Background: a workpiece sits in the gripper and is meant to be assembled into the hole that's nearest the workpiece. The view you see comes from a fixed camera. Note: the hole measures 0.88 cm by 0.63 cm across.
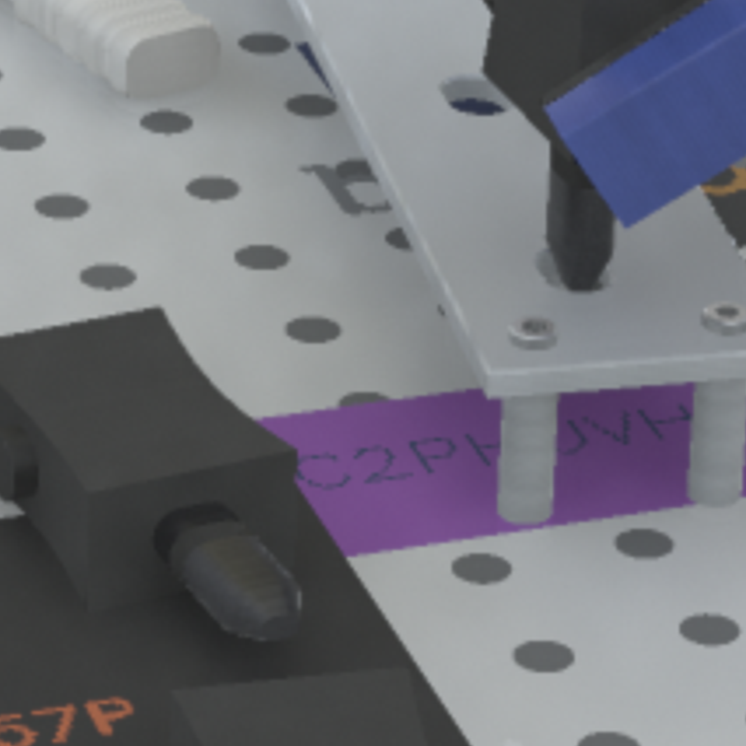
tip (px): (577, 283)
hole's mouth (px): (574, 268)
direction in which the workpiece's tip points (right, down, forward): [-0.09, 0.86, 0.49]
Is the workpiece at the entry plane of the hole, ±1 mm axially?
yes
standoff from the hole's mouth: 0.2 mm
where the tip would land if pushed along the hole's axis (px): (577, 285)
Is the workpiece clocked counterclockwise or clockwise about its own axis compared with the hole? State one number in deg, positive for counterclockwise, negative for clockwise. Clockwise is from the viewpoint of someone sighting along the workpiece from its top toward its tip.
10
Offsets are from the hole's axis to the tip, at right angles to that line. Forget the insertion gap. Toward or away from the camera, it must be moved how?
Away from the camera
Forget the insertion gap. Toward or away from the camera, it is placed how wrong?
Too much toward the camera
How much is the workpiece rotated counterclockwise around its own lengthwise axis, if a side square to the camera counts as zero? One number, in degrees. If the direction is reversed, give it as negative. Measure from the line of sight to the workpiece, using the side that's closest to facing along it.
26
